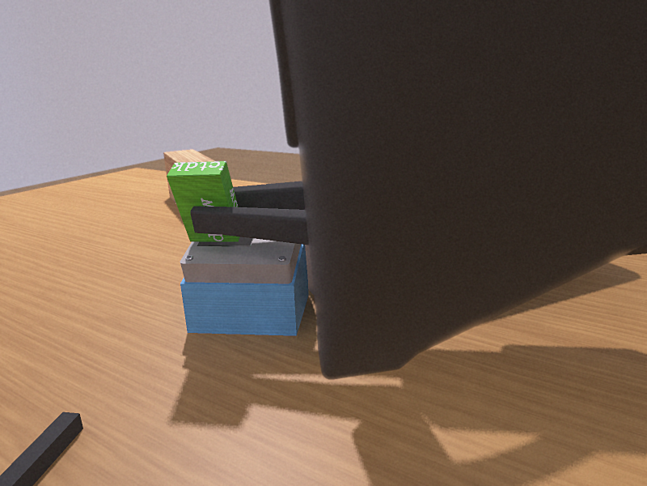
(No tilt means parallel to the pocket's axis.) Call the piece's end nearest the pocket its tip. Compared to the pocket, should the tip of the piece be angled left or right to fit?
Left.

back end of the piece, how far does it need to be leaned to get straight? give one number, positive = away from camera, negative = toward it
+7°

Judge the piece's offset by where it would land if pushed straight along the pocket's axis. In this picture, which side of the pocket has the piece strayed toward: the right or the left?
It has strayed toward the left.

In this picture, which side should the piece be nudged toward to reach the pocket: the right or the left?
It should be nudged toward the right.
